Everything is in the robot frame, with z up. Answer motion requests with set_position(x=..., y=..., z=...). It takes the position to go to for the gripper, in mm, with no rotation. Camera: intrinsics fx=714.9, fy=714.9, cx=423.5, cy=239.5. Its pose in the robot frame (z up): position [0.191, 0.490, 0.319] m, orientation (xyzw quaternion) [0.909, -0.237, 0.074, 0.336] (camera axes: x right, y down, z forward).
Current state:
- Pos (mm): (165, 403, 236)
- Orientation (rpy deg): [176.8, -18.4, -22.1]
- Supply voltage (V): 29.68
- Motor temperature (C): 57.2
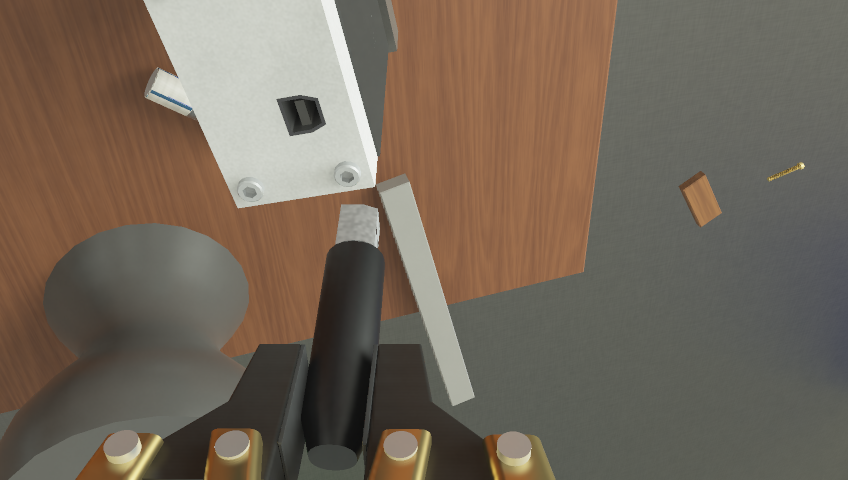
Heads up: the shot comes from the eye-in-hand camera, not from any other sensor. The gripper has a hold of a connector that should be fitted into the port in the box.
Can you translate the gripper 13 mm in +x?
set_position(x=178, y=403, z=236)

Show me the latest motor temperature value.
57.2 C
